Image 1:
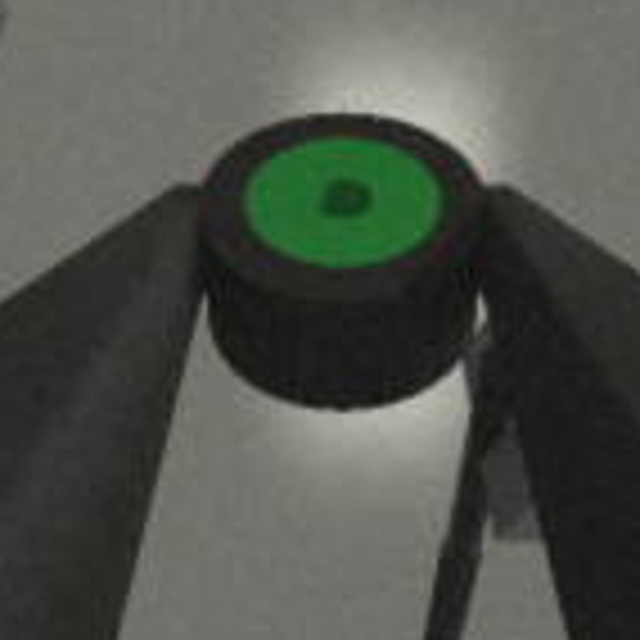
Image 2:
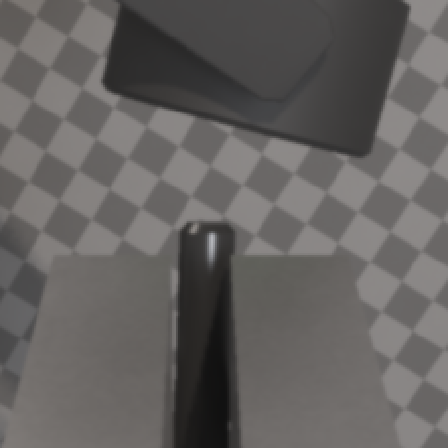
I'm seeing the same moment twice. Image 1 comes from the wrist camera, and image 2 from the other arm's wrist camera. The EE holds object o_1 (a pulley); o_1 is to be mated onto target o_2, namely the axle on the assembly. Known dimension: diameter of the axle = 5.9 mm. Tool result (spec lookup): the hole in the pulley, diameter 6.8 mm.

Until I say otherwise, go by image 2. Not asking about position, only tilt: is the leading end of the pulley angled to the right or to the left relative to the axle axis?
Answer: left
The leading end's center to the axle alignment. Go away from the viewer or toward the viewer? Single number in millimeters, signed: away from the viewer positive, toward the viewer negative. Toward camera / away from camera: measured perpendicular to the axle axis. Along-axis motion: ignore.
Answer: -21
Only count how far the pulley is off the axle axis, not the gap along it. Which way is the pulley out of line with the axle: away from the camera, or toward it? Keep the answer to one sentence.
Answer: It is out of line away from the camera.
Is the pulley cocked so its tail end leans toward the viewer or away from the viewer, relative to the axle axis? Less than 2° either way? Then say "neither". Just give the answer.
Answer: neither
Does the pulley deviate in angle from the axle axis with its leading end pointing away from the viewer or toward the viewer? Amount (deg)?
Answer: away, 1°
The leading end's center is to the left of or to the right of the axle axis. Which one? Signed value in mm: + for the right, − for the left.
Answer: 3
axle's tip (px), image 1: [503, 358]
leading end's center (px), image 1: [342, 312]
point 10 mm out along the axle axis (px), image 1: [512, 317]
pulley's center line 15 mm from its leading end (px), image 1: [342, 219]
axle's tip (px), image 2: [207, 222]
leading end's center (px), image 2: [233, 123]
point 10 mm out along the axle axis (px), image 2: [210, 125]
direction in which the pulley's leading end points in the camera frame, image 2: [-0.25, 0.96, 0.08]
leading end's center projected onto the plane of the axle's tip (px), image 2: [231, 207]
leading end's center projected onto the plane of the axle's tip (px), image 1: [341, 353]
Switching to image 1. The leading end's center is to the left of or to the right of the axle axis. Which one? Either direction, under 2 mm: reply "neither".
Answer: left
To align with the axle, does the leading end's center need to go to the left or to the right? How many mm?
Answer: right, 21 mm
